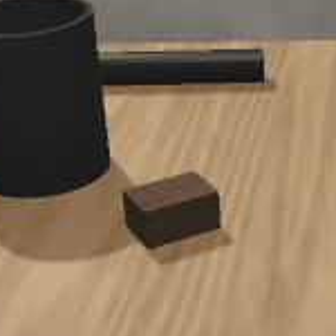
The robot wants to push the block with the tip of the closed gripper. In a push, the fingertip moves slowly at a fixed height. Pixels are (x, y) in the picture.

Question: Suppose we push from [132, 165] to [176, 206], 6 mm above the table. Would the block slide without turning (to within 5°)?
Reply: No.
